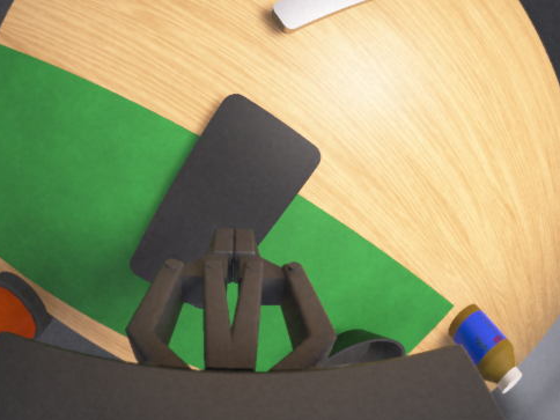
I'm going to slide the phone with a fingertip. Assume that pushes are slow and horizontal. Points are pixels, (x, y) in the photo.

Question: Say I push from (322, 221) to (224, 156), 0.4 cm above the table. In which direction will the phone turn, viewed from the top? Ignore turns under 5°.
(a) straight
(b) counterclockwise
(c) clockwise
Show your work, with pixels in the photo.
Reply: In the photo, it goes mostly left.
The center of mass is at (216, 214).
The push's line passes above the center of mass.
Pushing left, above the center of mass, turns it counterclockwise.
Answer: b
